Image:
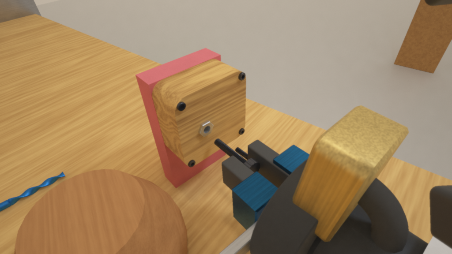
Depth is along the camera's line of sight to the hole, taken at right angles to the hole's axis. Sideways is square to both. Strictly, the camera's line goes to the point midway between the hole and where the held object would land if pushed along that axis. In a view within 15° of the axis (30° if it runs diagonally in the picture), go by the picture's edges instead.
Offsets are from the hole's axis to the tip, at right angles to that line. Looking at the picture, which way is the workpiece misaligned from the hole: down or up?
Down
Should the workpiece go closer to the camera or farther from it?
Closer
